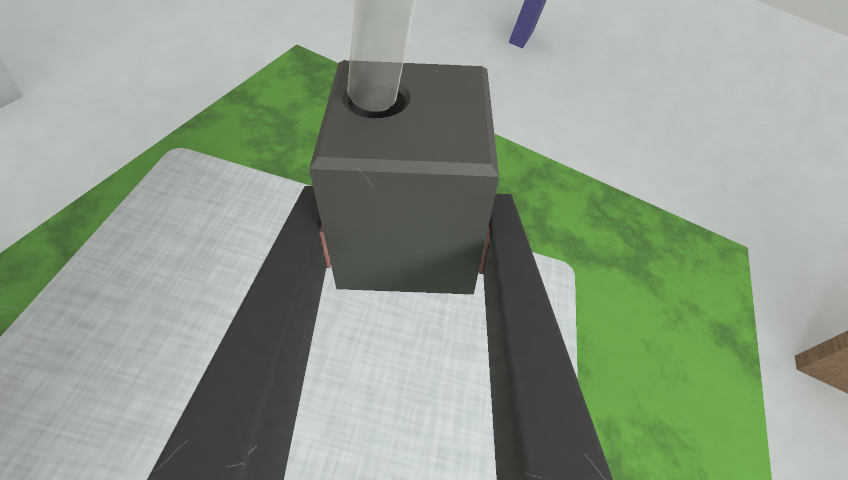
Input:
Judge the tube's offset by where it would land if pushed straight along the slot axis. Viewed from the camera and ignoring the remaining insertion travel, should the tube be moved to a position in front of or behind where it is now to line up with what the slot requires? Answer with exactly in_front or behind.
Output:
behind
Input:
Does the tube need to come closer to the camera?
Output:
No.
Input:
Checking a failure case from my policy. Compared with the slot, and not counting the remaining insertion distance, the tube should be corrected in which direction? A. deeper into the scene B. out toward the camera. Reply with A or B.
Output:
A
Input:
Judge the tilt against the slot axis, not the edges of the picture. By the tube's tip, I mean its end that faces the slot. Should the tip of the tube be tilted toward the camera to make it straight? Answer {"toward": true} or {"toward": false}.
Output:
{"toward": true}
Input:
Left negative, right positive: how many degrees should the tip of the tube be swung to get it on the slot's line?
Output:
9.5°
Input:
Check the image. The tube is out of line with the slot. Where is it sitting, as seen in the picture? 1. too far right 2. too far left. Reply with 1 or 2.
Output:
2
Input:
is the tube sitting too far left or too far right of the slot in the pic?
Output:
too far left
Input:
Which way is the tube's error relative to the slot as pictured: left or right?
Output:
Left
